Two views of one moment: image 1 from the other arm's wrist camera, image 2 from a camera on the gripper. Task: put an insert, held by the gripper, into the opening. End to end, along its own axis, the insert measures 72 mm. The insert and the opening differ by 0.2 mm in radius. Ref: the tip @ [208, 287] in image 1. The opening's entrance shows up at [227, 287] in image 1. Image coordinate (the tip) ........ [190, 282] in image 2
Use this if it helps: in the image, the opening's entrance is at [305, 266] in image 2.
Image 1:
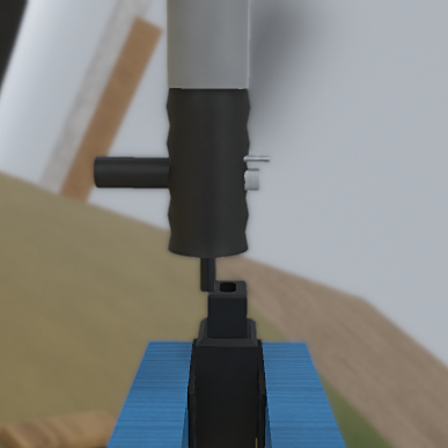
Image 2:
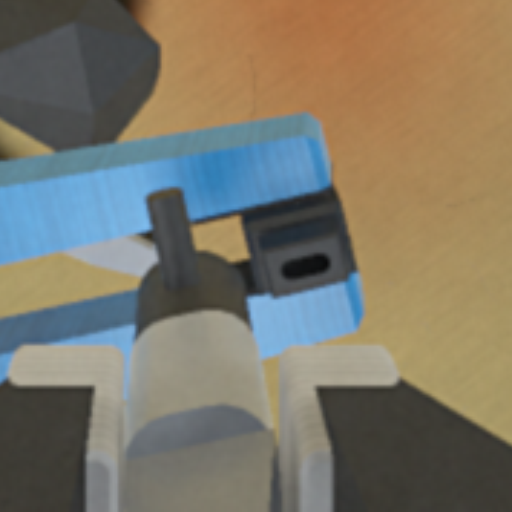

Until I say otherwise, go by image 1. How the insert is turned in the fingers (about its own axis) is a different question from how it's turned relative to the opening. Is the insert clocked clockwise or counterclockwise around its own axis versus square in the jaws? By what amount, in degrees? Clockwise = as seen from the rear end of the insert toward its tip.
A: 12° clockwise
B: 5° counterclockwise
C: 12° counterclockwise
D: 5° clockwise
C
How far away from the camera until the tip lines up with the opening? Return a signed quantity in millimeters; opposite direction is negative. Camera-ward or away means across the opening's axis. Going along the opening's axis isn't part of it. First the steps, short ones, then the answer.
Image 1: tip at [208, 287], opening at [227, 287]
Image 2: tip at [190, 282], opening at [305, 266]
Let g be the gap along the axis, d the offset away from image 1's camera, and s the offset to the right in image 1
s ≈ -2.7 mm
In image 1 it looks -0.1 mm out along the axis: 0.97 g + 0.25 d = -0.1
In image 2 it looks -12.6 mm across the axis (right is positive): 1.0 d - 0.03 s = -12.6
Solving: g = 3.2 mm, d = -12.7 mm
So: 12.7
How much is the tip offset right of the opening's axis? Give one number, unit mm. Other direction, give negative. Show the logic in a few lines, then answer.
Tip at [208, 287], opening at [227, 287]
Gap along the axis ≈ 3.3 mm
Pushed straight in, it lands at [208, 312]
Its miss has a component of 19.6 px left
Scale that way ≈ 7.33 px/mm
Offset = 19.6 / 7.33 = 2.7 mm
So: -2.7
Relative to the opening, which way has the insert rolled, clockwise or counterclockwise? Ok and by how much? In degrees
clockwise, 2°
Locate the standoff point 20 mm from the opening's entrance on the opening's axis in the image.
[229, 146]
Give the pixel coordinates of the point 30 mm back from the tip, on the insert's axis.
[208, 38]
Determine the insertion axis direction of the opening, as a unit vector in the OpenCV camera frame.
[-0.01, 0.96, 0.28]
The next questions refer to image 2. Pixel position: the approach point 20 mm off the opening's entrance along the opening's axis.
[324, 328]
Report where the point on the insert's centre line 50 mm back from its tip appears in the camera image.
[201, 488]
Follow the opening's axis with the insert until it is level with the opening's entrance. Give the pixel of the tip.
[190, 273]
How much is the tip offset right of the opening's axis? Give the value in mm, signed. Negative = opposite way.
-12.8
